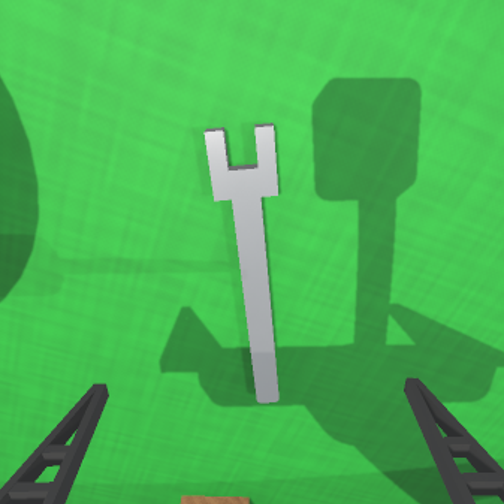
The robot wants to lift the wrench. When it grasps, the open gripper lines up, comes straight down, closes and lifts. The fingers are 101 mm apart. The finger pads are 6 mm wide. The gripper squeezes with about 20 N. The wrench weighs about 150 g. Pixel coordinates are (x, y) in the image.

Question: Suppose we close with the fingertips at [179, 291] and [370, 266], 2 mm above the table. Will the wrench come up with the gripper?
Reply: Yes.
